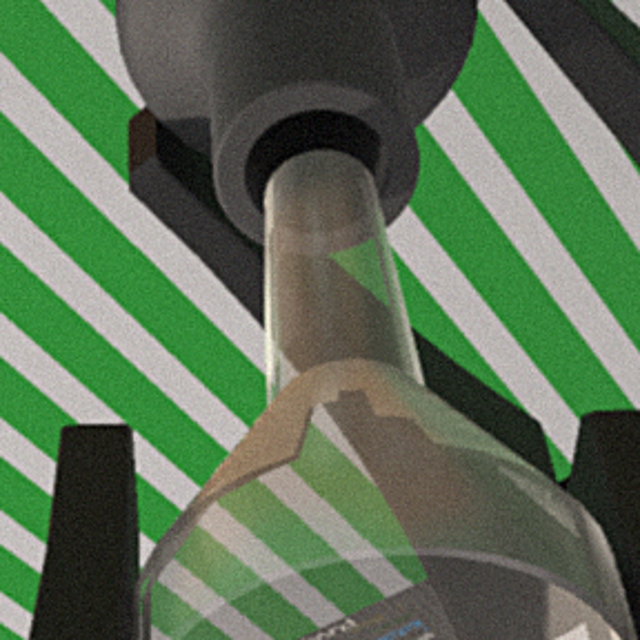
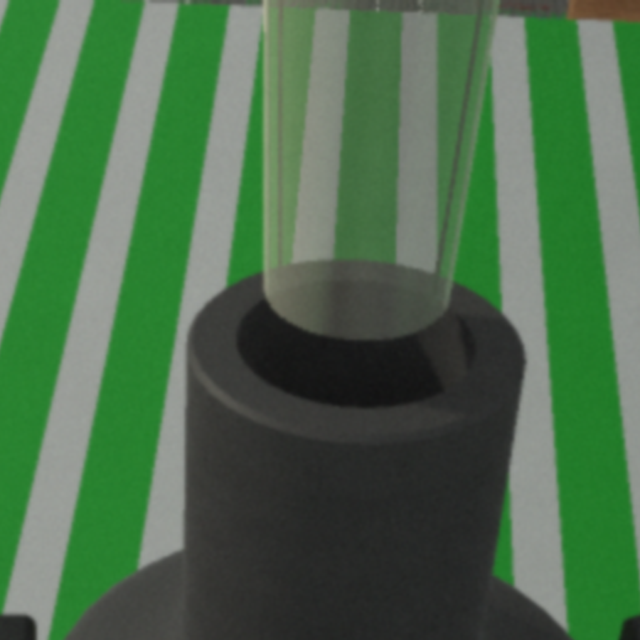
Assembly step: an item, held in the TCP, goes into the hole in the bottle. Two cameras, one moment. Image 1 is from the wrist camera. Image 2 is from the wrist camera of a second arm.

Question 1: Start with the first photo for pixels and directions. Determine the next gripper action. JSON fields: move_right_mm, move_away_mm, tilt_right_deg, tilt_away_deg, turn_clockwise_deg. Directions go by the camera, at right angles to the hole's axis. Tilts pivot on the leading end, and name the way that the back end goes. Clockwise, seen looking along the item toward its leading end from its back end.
{"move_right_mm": 0.0, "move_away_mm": -0.5, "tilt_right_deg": 0, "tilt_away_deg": 0, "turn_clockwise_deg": 0}
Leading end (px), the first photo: (320, 197)
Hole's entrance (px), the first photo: (317, 173)
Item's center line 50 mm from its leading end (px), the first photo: (365, 550)
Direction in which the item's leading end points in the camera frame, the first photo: [-0.03, -0.66, 0.75]
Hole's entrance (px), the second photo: (355, 340)
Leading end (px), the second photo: (356, 291)
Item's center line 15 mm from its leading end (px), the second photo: (375, 64)
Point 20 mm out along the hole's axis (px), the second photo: (380, 43)
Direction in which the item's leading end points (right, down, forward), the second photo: [0.00, 0.77, 0.64]
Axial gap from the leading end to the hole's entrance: 3.9 mm
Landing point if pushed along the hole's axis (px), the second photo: (352, 344)
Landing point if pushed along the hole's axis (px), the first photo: (317, 176)
